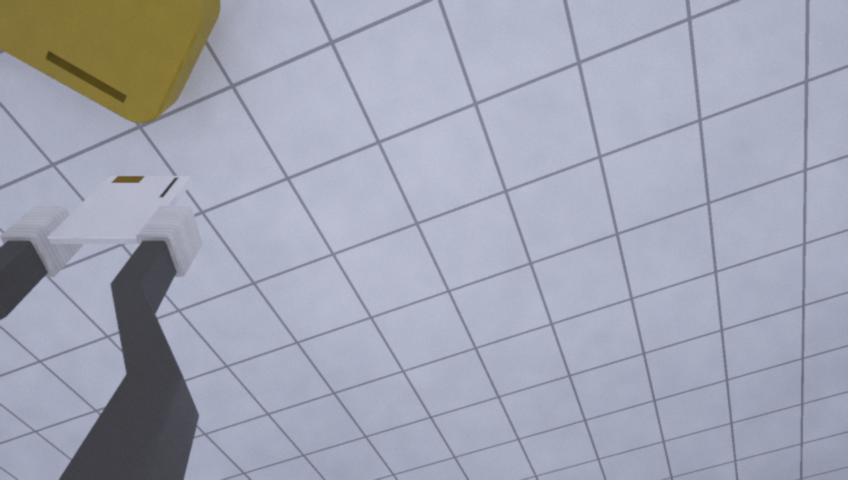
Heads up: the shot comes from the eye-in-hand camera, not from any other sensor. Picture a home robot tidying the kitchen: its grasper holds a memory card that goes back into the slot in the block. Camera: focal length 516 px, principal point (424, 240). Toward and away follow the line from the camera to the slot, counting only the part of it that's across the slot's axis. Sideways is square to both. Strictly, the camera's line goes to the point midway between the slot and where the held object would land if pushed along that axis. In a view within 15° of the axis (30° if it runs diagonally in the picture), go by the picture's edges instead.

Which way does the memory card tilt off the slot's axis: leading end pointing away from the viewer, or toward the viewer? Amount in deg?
Toward, 4°

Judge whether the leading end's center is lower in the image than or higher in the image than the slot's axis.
Lower

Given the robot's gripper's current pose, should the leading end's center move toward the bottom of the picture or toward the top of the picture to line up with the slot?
Up

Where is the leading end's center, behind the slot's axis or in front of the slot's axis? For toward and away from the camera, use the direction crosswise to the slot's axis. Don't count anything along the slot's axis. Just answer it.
In front

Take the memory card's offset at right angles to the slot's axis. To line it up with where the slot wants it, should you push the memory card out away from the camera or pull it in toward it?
Push out

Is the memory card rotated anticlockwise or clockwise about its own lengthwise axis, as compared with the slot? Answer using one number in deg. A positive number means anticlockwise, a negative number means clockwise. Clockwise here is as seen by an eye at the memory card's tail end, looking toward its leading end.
36

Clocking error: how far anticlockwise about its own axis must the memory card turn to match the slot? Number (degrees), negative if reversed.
-36

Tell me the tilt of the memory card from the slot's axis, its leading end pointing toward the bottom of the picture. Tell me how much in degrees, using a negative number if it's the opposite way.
-1

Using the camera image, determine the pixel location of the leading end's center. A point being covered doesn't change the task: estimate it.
(151, 178)

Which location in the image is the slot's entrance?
(87, 77)

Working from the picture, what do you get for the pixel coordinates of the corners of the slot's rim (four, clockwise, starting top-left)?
(48, 50), (126, 95), (123, 103), (45, 58)

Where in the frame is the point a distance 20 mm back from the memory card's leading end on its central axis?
(119, 214)

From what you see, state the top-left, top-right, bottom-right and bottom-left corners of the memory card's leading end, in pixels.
(110, 175), (190, 175), (192, 181), (112, 181)

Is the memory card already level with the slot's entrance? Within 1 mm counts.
No

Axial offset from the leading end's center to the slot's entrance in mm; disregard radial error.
34 mm

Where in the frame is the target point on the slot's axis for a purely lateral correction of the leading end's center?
(25, 110)

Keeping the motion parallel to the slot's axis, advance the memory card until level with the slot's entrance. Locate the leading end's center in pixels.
(189, 137)

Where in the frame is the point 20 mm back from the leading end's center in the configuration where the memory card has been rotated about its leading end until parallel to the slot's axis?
(121, 211)
